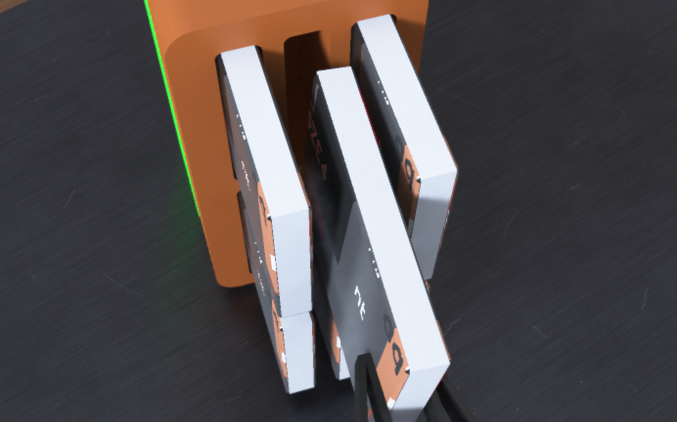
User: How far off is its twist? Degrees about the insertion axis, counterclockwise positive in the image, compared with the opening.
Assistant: -5.2
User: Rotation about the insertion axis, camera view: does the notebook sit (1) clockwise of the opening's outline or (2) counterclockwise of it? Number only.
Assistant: 1
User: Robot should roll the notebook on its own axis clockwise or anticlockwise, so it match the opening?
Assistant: anticlockwise
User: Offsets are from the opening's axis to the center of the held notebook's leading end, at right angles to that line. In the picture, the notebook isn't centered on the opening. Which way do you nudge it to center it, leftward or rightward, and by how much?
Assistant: Leftward, 1.0 mm
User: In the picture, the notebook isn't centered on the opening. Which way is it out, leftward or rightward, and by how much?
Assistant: Rightward, 1.0 mm
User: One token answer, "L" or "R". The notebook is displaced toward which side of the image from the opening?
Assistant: R
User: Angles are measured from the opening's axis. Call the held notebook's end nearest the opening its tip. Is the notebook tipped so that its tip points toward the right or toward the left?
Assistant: Its tip points toward the right.
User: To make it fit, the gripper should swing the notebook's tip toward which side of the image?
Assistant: Left
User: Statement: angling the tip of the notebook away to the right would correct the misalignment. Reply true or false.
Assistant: false
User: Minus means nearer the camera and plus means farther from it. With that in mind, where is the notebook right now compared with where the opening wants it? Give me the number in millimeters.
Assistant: +2.2 mm
